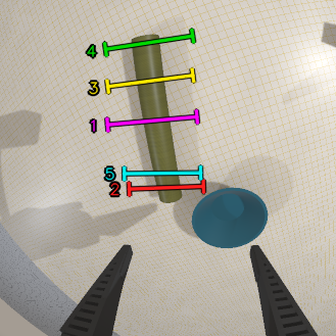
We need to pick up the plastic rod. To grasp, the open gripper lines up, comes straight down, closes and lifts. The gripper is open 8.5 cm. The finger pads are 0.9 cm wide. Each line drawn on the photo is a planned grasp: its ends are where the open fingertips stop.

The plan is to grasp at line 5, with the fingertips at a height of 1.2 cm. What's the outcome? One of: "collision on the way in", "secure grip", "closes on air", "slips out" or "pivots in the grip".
secure grip
